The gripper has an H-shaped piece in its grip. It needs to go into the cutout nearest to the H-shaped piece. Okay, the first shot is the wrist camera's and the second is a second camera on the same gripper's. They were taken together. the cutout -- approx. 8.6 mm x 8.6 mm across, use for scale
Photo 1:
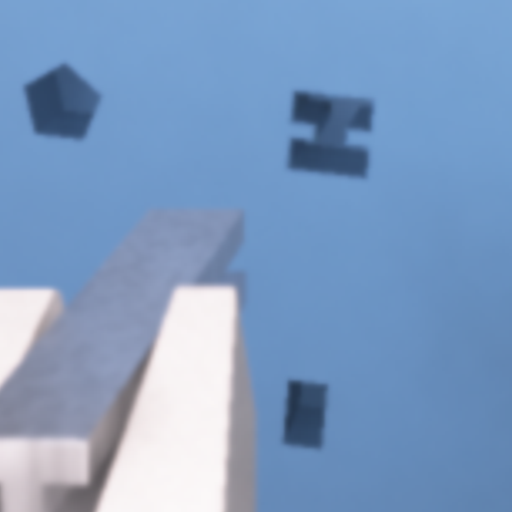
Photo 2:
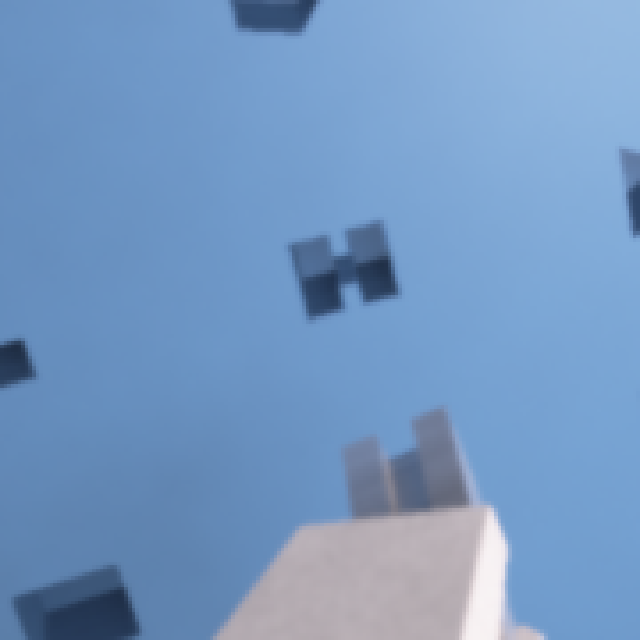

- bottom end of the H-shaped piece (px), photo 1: (198, 254)
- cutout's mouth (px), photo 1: (330, 135)
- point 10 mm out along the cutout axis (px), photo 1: (309, 169)
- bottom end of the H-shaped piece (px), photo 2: (409, 464)
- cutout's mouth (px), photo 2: (344, 271)
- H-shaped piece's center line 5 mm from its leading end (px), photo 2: (418, 505)
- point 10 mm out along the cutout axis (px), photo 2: (355, 326)
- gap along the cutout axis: 36 mm
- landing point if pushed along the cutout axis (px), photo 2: (360, 234)
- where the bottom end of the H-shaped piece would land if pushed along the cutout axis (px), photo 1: (299, 111)
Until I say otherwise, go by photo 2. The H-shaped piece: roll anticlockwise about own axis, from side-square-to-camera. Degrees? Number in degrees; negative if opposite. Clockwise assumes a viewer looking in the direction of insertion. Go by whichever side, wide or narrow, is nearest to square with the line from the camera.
8
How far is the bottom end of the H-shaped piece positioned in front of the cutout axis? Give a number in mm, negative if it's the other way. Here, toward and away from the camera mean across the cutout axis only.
4
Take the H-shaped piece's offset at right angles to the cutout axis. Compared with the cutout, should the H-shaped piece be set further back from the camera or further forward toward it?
Further back
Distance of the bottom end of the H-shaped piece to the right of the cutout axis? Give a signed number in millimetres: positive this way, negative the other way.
2
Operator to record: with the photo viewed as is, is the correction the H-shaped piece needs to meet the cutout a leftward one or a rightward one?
Leftward
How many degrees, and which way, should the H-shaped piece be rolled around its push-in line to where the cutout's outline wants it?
6° clockwise.
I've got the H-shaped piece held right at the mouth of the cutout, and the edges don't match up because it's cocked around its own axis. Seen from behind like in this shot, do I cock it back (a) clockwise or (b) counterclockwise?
a
